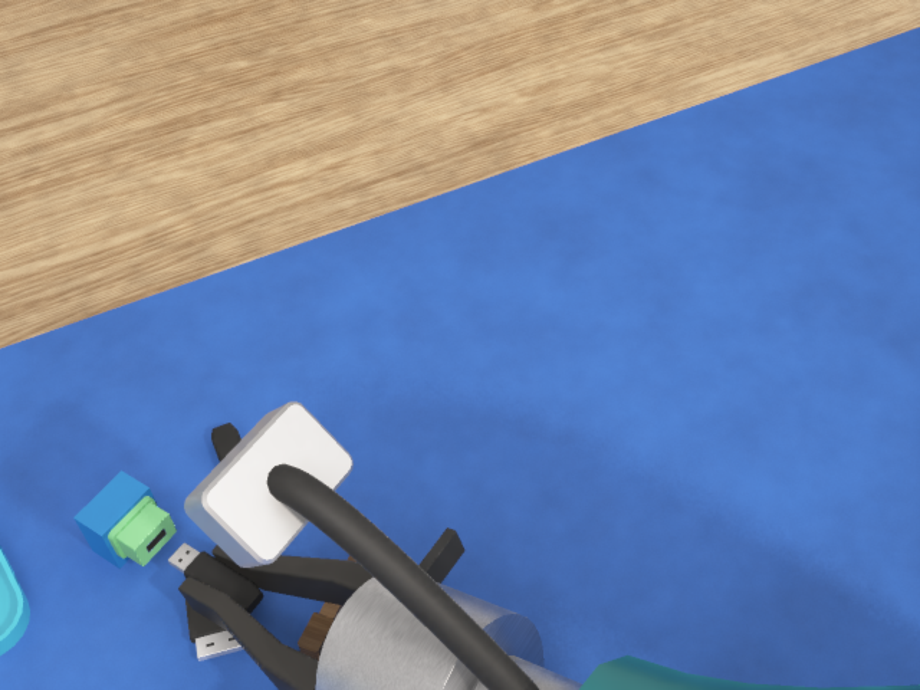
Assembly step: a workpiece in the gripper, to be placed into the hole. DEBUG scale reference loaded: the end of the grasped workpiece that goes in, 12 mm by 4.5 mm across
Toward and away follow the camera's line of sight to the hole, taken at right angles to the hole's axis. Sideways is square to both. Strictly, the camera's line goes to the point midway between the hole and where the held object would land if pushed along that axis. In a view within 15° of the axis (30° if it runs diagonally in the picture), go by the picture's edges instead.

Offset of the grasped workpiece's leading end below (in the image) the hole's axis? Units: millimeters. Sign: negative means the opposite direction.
-0.1
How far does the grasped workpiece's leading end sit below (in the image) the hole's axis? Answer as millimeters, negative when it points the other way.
-0.1
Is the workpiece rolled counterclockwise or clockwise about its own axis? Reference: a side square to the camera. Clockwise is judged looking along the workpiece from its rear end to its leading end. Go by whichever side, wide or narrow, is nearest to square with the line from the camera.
clockwise
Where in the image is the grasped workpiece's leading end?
(176, 553)
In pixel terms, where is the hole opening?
(156, 540)
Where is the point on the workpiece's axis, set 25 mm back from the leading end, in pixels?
(214, 577)
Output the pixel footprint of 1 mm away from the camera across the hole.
1.0
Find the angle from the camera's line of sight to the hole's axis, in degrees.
58.5
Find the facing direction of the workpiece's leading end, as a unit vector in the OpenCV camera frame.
[-0.83, -0.39, 0.39]
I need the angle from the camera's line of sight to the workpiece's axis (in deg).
59.7
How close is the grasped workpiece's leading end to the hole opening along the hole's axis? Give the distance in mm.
14.3 mm
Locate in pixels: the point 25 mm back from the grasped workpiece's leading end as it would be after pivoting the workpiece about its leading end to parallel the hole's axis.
(214, 577)
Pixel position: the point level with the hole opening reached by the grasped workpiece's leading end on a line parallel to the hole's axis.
(156, 540)
